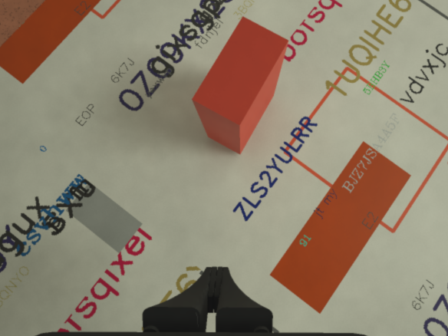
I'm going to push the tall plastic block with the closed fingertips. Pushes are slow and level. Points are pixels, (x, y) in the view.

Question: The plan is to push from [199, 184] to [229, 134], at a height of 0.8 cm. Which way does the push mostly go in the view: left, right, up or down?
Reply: up

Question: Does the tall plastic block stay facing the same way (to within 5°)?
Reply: Yes
